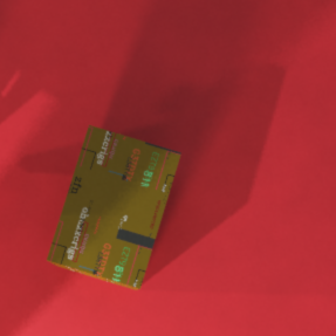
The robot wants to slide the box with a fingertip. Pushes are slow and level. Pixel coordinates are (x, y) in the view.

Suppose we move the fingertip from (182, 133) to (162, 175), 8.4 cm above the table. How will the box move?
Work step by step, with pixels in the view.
In the view, it goes mostly down.
The center of mass is at (113, 214). Projected to the push's height, it's at (114, 208).
The push's line passes right of the center of mass.
Pushing down, right of the center of mass, turns it clockwise.
Answer: It slides, and turns clockwise by about 10° (seen from above).
